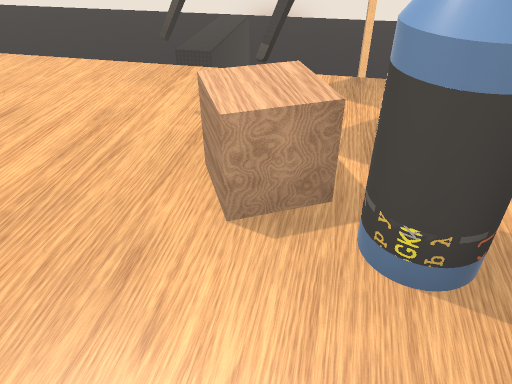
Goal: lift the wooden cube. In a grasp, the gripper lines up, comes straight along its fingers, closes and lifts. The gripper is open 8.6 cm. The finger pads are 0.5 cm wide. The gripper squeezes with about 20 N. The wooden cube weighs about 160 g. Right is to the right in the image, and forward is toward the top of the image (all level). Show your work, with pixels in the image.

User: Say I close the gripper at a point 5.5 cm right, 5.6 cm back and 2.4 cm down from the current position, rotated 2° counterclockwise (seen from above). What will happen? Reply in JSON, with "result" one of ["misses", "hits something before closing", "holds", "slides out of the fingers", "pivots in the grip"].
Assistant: Open fingertips: (235, 98) and (353, 129)
Their height above the table: 3.6 cm
Way in: clear.
The fingers overlap it by 2.6 cm from their tips.
They meet a corner or a slope.
That's too steep for friction to hold.
Answer: {"result": "slides out of the fingers"}
